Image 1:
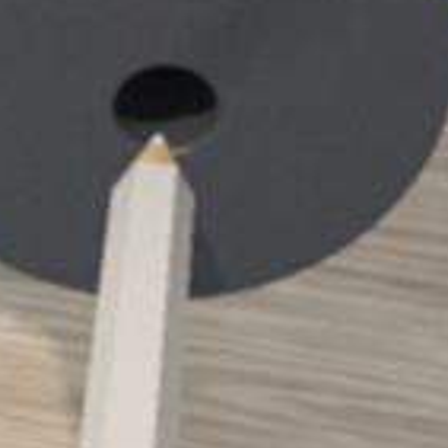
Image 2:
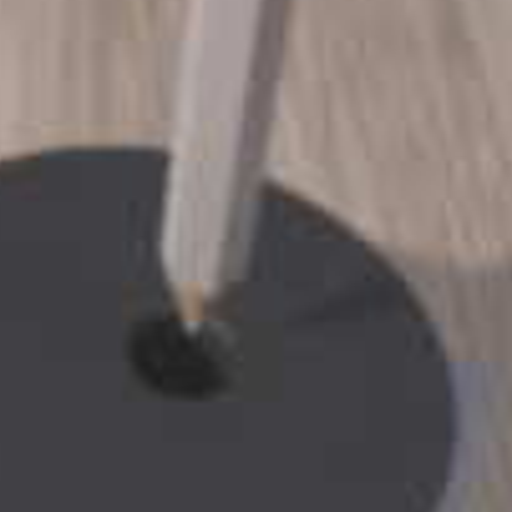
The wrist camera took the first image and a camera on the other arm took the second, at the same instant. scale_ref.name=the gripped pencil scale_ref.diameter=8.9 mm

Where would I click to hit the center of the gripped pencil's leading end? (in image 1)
[158, 138]
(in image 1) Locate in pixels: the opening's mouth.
[166, 110]
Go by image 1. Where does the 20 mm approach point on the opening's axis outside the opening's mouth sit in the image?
[163, 219]
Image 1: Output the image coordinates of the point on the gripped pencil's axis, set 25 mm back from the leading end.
[146, 265]
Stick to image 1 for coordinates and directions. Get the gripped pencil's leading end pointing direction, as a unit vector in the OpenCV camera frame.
[0.03, -0.59, 0.81]
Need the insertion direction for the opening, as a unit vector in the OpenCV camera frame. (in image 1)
[-0.01, -0.66, 0.75]
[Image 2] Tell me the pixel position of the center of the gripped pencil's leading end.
[194, 328]
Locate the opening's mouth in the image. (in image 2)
[183, 353]
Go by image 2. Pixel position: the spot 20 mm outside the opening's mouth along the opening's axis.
[214, 231]
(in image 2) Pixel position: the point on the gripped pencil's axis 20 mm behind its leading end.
[211, 207]
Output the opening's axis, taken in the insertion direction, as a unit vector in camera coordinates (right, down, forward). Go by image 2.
[-0.09, 0.61, 0.79]
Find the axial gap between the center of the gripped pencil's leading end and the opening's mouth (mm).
5
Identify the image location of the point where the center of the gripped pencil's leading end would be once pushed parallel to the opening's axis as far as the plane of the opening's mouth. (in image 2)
[186, 359]
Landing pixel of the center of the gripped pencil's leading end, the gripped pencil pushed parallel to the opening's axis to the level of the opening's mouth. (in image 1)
[159, 111]
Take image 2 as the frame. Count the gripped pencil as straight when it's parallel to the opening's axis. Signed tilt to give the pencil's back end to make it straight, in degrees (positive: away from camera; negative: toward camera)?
+4°
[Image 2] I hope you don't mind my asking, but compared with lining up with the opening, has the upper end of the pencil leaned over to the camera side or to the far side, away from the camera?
Camera side
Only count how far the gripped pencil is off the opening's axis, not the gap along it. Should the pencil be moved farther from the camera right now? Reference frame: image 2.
Yes
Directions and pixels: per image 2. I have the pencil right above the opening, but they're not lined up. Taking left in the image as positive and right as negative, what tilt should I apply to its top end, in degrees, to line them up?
-4°
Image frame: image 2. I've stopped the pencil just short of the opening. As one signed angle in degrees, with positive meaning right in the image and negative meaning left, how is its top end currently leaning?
-4°
